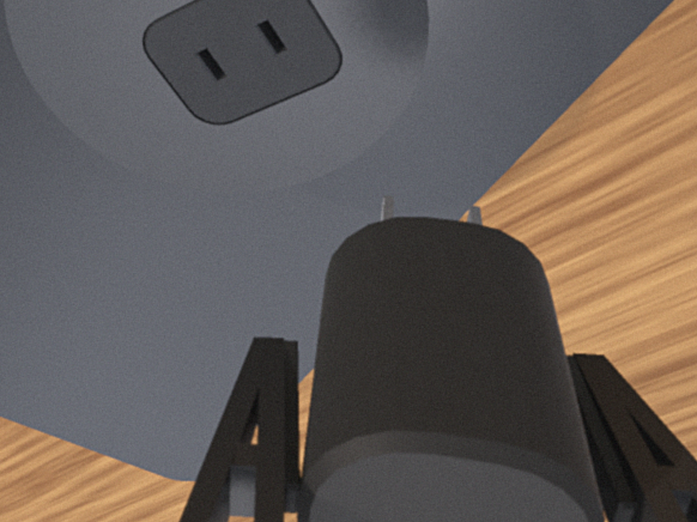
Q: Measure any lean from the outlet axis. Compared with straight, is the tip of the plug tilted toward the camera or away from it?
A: The tip is tilted 8° away from the camera.
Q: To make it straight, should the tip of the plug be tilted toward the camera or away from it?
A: The tip should be tilted 8° toward the camera.
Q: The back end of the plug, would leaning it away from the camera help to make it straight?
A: Yes
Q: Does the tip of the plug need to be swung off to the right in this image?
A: No.
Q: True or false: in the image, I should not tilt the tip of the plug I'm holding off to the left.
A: False
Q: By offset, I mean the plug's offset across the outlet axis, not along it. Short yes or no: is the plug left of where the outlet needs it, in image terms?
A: No
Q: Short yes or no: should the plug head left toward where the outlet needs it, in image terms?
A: Yes
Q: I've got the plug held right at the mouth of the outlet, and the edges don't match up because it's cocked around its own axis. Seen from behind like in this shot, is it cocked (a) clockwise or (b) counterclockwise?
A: a
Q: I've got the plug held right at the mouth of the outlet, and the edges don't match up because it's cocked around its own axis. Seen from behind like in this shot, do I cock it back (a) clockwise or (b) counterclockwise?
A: b
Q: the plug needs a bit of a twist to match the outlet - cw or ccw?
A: ccw
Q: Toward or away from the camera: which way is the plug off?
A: Away from the camera
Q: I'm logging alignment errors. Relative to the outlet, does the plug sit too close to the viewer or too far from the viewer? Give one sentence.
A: It sits too far from the viewer.
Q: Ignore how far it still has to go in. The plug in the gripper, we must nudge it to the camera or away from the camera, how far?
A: To the camera, 9 mm.
